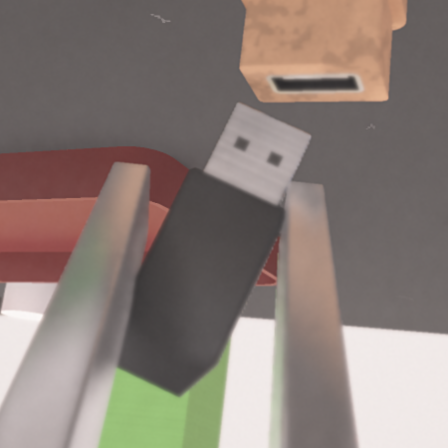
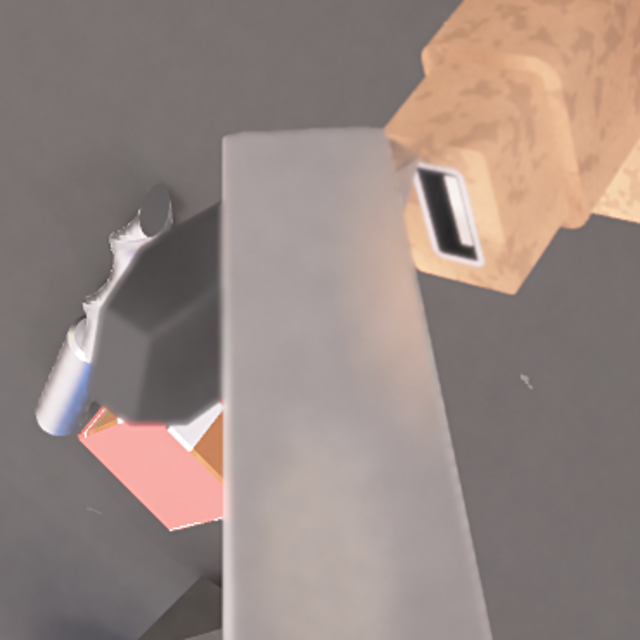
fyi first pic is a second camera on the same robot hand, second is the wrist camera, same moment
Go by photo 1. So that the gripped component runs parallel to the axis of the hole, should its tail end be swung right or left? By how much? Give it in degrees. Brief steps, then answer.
Tip at (274, 121)
30 mm back along its center line: (184, 306)
If it were straight, that would be at (252, 323)
The difference has a component of 70.9 px left
At about 7.18 px/mm, that's 70.9 / 7.18 = 9.9 mm
Its tail end leans asin(9.9 / 30) = 19° that way, so its tip points right
Answer: 19 deg right
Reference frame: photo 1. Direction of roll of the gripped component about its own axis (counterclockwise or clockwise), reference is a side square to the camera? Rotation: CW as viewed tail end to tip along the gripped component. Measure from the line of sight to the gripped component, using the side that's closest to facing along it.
counterclockwise
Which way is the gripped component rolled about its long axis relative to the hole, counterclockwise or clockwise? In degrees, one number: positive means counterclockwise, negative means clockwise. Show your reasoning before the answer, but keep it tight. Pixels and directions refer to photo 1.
Across its tip, its midline runs from (237, 104) to (310, 138)
Matched to the hole, that would run from (239, 109) to (310, 134)
So it's rolled about 18° clockwise
Answer: -18
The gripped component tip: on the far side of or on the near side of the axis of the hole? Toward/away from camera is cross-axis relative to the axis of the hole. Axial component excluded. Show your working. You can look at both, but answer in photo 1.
Photo 1: tip at (274, 121), hole at (315, 83)
Photo 2: tip at (389, 193), hole at (448, 214)
Let g be the gap along the axis, d the offset away from photo 1's camera, and s the offset to the right in photo 1
s ≈ -5.4 mm
In photo 1 it looks 6.1 mm out along the axis: 0.9 g + 0.43 d + 0.01 s = 6.1
In photo 2 it looks -5.9 mm across the axis (right is positive): -0.93 d + 0.35 s = -5.9
Solving: g = 4.8 mm, d = 4.3 mm
Answer: far side
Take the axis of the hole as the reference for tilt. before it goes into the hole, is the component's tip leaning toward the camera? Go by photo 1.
yes
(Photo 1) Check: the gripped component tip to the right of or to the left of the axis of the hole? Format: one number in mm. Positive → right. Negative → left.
-5.4
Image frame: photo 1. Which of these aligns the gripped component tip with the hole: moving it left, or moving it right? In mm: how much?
5.4 mm right
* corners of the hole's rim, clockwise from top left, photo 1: (270, 77), (354, 75), (359, 90), (278, 91)
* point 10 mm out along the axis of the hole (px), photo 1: (309, 147)
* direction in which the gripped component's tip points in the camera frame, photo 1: [0.42, -0.88, 0.21]
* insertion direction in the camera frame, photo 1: [0.10, -0.94, 0.33]
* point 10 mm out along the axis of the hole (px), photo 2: (401, 278)
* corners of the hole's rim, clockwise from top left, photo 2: (415, 165), (457, 174), (479, 262), (439, 252)
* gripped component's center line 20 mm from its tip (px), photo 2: (272, 268)
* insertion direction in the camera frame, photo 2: [0.57, -0.62, 0.54]
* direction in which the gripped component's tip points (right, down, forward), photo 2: [0.64, -0.32, 0.70]
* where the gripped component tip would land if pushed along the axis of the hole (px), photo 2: (412, 164)
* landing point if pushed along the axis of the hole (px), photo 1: (277, 92)
